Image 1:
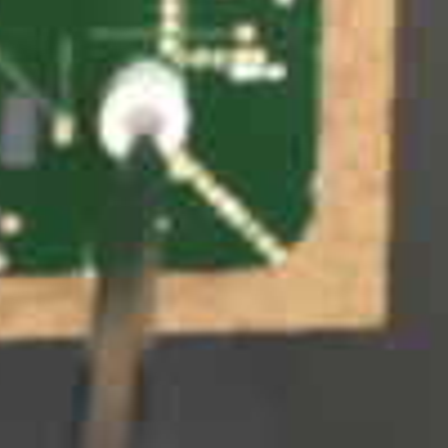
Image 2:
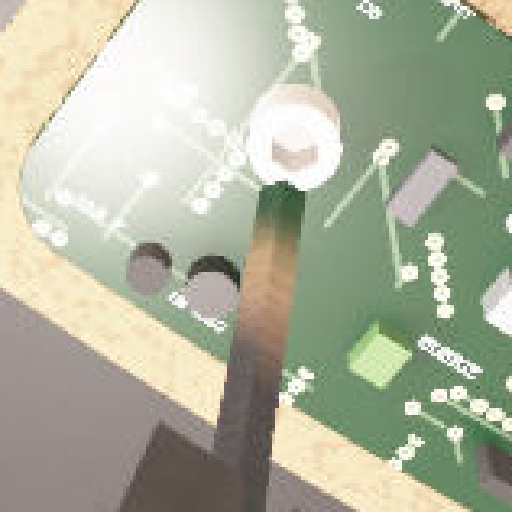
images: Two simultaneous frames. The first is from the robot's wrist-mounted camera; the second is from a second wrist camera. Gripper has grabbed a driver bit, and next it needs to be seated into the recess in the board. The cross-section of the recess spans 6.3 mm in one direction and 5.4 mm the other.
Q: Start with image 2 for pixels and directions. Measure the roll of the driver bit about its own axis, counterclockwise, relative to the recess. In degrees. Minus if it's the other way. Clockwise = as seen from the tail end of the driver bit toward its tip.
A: -1.7

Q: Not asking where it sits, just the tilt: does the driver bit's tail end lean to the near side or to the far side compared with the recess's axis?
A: Far side

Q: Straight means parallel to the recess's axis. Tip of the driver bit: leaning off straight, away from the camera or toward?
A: Toward
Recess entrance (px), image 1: [143, 125]
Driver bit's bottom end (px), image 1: [143, 155]
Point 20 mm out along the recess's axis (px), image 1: [137, 195]
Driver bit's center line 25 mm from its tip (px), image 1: [133, 230]
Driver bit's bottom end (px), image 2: [282, 199]
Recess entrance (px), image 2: [294, 149]
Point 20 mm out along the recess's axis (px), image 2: [292, 219]
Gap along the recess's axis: 12.5 mm
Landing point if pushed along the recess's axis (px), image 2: [284, 157]
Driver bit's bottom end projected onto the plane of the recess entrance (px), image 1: [146, 113]
